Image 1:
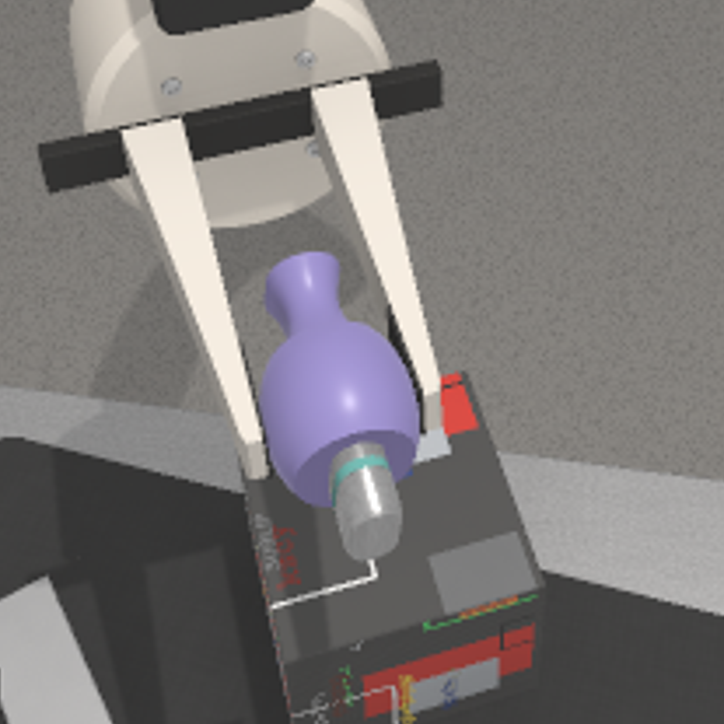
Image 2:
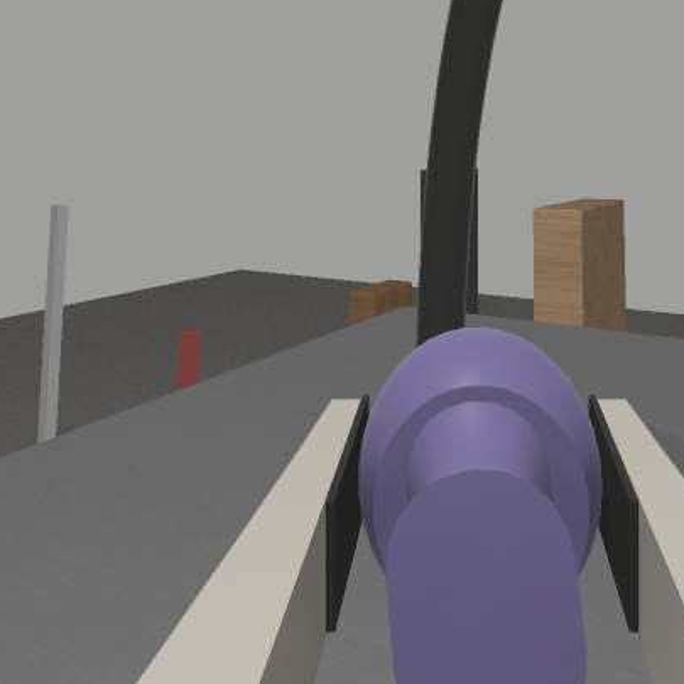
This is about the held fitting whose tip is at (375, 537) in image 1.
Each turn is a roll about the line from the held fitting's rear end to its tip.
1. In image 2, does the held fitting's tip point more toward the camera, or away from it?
away
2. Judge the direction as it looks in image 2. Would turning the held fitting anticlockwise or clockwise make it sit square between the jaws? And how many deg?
clockwise, 7°
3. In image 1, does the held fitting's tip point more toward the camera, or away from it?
toward
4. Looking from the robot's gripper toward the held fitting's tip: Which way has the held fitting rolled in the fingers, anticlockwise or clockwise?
anticlockwise
